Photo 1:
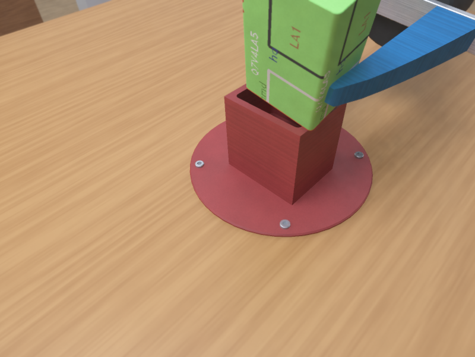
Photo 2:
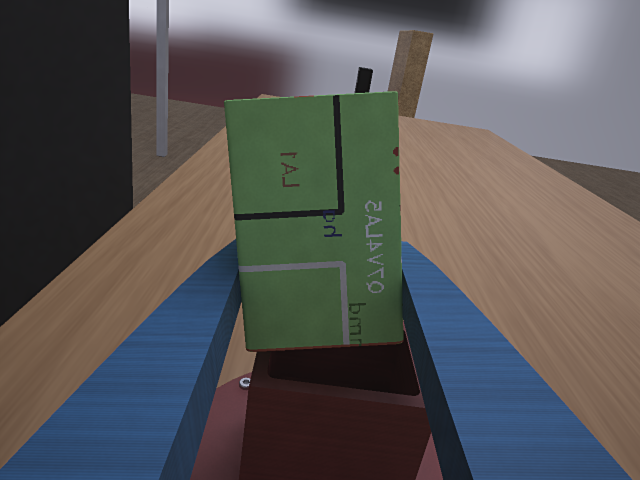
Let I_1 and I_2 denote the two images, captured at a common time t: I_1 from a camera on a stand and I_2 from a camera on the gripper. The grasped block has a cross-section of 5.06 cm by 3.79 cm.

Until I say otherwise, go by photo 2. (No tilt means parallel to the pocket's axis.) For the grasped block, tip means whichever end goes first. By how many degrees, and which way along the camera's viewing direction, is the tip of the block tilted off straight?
12° toward the camera
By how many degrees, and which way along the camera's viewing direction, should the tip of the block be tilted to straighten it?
12° away from the camera
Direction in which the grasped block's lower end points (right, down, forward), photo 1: [0.05, 0.44, 0.89]
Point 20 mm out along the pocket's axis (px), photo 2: (352, 303)
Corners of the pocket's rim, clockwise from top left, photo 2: (278, 310), (404, 327), (421, 397), (265, 377)
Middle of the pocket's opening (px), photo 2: (342, 349)
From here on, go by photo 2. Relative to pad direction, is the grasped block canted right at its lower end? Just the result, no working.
Yes
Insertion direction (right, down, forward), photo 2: [-0.15, 0.90, 0.40]
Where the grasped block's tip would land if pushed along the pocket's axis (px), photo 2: (320, 347)
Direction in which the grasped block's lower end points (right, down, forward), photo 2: [0.05, 0.98, 0.18]
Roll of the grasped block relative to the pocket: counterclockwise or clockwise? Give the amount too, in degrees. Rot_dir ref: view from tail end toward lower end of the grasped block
Counterclockwise, 1°
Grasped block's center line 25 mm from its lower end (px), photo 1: (301, 58)
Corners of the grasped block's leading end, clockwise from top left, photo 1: (244, 87), (284, 52), (350, 92), (310, 132)
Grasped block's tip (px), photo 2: (324, 326)
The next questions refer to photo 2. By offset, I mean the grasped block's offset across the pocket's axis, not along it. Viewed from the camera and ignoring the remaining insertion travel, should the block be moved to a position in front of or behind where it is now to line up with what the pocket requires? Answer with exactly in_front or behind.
behind
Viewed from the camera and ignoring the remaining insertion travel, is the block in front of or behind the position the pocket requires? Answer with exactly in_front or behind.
in_front
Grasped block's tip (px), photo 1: (296, 89)
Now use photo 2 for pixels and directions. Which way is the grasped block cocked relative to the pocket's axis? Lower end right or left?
Right
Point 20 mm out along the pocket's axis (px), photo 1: (286, 69)
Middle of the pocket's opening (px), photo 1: (284, 98)
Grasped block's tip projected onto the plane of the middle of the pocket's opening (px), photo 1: (295, 102)
